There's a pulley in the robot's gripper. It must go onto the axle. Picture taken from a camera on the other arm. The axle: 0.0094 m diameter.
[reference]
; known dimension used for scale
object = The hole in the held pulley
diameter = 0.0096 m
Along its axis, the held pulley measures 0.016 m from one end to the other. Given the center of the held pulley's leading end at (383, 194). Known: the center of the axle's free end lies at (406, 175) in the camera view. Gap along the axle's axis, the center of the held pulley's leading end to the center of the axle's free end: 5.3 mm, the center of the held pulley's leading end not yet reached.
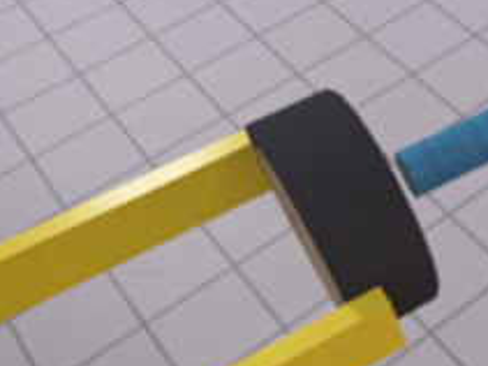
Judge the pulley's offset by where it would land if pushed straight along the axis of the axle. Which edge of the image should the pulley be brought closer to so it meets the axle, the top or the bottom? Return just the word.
top
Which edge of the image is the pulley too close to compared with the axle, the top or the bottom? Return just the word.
bottom
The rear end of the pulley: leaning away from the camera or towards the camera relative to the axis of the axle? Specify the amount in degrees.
1 degree towards
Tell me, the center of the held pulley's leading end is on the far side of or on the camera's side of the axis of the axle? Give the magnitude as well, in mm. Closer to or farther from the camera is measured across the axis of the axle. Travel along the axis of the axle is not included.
Unclear from this view: somewhere between 1 mm to the camera's side and 10 mm to the far side. I'd look again from closer, or from another side.
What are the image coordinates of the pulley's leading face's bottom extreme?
(436, 296)
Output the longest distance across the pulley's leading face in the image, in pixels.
236
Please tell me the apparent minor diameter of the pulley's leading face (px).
37
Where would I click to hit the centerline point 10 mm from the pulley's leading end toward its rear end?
(333, 219)
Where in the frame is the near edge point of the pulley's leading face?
(402, 185)
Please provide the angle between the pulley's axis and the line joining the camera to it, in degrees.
81
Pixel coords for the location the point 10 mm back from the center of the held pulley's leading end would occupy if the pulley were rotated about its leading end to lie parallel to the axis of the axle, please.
(333, 218)
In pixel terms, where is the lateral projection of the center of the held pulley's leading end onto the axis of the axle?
(380, 187)
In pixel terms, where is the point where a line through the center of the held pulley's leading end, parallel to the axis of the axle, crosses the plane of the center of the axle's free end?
(408, 182)
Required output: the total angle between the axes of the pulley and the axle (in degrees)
1
